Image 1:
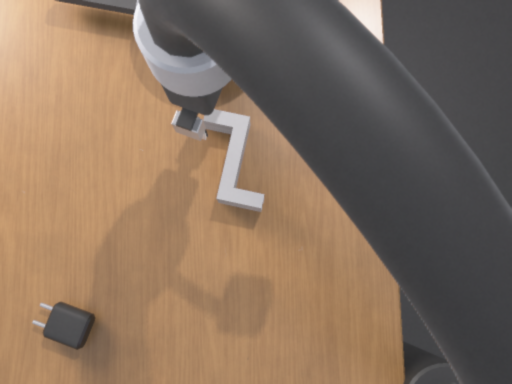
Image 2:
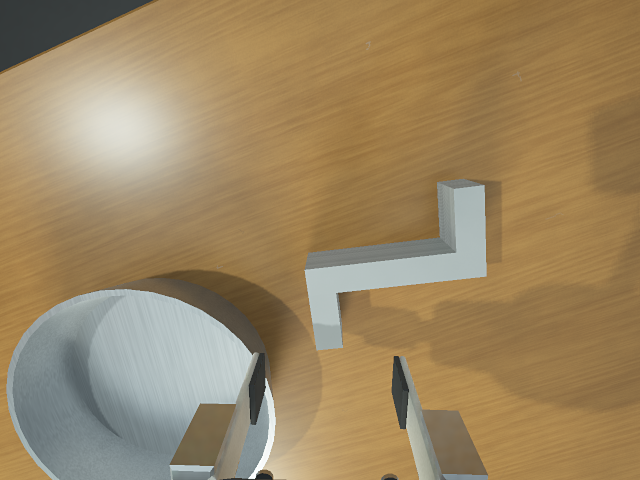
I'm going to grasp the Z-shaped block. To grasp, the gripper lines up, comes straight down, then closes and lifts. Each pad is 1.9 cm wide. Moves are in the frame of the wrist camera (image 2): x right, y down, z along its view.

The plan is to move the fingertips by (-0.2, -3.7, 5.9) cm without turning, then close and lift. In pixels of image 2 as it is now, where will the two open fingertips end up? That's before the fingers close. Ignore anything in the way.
(274, 279) and (370, 280)

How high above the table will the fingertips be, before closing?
0.2 cm

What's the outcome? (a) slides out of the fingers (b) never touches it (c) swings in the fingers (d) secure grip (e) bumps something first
e
